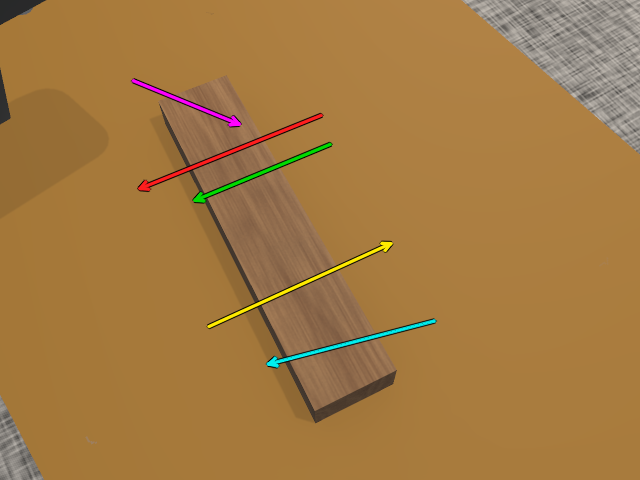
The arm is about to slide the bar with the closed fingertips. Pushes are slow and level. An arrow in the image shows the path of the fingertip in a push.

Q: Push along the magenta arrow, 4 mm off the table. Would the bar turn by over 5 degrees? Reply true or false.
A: true
